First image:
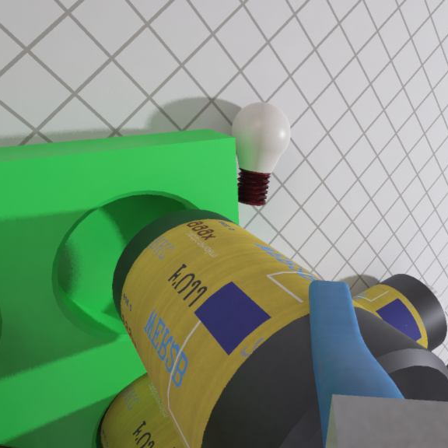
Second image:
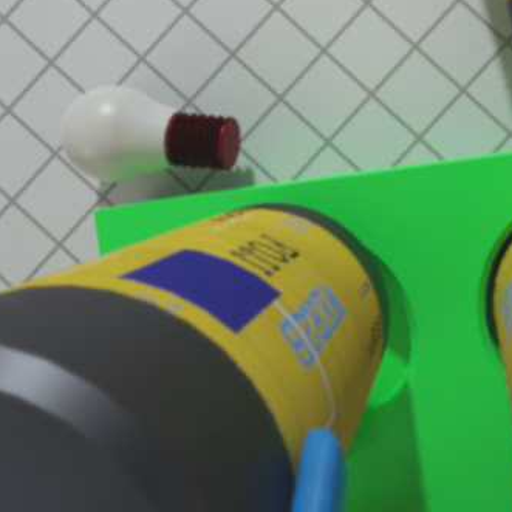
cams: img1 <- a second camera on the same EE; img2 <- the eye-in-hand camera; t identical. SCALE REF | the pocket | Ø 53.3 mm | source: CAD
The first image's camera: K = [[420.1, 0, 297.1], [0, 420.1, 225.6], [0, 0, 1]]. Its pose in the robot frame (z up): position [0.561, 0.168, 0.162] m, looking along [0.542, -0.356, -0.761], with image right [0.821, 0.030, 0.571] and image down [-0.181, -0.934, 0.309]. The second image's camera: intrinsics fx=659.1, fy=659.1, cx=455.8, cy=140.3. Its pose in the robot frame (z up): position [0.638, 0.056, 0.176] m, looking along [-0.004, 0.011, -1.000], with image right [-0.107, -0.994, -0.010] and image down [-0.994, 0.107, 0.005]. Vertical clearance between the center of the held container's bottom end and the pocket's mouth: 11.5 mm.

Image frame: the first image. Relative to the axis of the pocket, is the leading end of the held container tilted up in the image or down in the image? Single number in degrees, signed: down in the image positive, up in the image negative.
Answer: 1
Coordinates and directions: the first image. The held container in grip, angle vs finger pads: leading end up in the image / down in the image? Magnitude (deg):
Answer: Down, 1°
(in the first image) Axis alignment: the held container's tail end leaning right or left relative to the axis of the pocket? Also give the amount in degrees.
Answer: Left, 1°
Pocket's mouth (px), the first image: [144, 269]
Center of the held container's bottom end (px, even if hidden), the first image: [186, 275]
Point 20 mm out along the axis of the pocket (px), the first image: [163, 293]
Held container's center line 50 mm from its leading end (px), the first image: [255, 351]
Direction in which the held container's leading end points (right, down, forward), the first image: [-0.56, -0.30, 0.78]
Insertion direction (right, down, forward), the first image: [-0.57, -0.31, 0.76]
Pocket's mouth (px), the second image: [295, 346]
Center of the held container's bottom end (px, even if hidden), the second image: [278, 314]
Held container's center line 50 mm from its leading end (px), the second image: [171, 417]
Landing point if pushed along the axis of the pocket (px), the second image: [292, 300]
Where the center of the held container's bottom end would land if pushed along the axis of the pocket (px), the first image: [174, 262]
